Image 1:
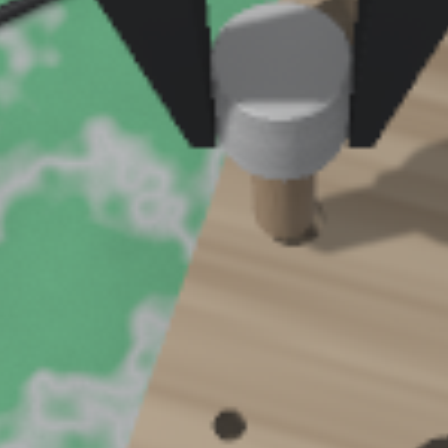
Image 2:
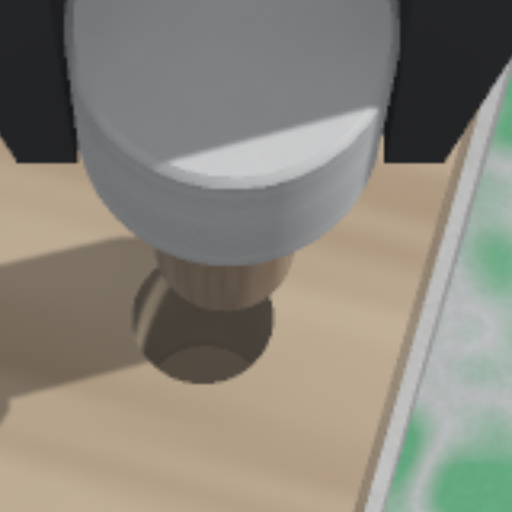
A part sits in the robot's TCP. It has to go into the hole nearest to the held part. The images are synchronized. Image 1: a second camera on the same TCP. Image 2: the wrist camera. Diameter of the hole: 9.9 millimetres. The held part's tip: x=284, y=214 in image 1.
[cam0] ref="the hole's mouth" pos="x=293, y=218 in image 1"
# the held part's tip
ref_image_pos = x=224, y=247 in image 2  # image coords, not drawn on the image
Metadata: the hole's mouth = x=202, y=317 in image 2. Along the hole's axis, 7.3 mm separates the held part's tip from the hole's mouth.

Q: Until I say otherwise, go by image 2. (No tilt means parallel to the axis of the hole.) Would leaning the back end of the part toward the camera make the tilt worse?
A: Yes

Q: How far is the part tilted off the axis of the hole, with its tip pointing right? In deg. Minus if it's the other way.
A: -0.6

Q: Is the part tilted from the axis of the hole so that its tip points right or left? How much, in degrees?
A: 0.6° left

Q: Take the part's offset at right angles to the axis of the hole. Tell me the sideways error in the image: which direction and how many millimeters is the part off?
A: Right, 1.5 mm

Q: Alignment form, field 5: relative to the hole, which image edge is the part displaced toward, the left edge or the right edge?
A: Right edge
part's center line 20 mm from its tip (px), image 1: x=283, y=149
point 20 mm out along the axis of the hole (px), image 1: x=295, y=168
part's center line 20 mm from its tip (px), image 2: x=227, y=156
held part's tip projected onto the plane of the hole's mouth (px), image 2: x=224, y=286
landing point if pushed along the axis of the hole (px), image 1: x=284, y=231
